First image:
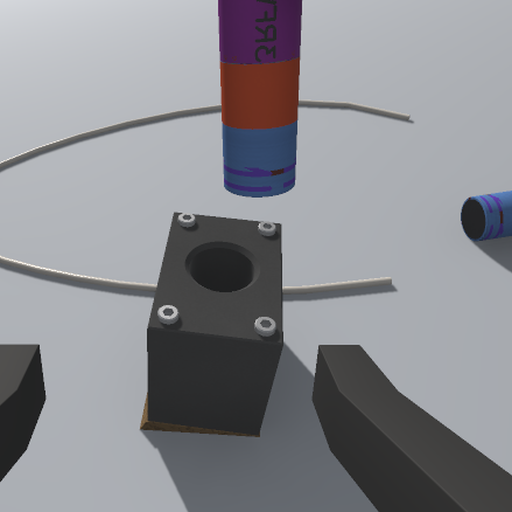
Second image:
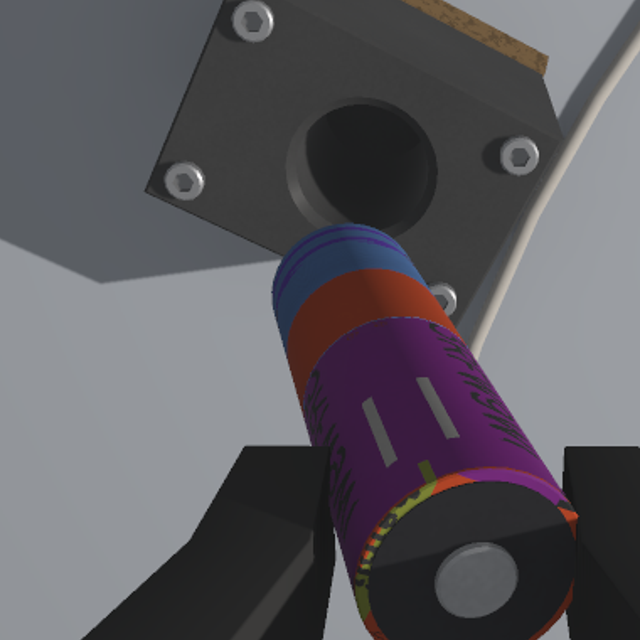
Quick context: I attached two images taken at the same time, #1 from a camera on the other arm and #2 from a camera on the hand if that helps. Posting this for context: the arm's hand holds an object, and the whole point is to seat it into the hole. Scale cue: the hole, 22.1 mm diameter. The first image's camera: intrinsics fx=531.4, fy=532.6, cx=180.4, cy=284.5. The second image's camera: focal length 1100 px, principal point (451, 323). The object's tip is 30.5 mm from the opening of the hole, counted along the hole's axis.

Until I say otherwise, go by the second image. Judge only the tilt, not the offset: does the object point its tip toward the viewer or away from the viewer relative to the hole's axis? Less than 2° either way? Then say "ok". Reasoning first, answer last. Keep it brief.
Tip at (344, 292)
50 mm back along its center line: (422, 463)
If it were straight, that would be at (300, 483)
The difference has a component of 38.1 px toward the viewer
At about 8.26 px/mm, that's 38.1 / 8.26 = 4.6 mm
Its rear end leans asin(4.6 / 50) = 5° that way, so its tip points away from the viewer
So: Away
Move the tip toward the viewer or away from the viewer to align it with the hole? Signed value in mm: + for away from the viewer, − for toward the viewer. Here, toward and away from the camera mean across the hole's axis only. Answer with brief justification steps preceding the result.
The second image: tip at (344, 292), hole at (361, 172)
The first image: tip at (259, 184), hole at (222, 265)
Let g be the gap along the axis, d the offset away from the second image's camera, and s the offset to the right in the second image
s ≈ 1.8 mm
In the second image it looks 17.2 mm out along the axis: 0.3 g + 0.95 d - 0.02 s = 17.2
In the first image it looks 25.2 mm out along the axis: 0.75 g + 0.15 d + 0.65 s = 25.2
Solving: g = 30.3 mm, d = 8.6 mm
So: -8.6
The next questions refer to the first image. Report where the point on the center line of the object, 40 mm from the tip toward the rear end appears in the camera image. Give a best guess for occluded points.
(259, 37)
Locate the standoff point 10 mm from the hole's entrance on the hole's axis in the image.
(225, 242)
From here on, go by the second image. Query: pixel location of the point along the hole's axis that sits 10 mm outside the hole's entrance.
(356, 191)
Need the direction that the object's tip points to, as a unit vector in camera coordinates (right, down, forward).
[-0.25, -0.38, 0.89]
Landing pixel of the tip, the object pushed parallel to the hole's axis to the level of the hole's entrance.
(360, 221)
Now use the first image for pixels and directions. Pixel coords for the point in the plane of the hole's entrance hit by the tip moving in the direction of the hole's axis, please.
(246, 261)
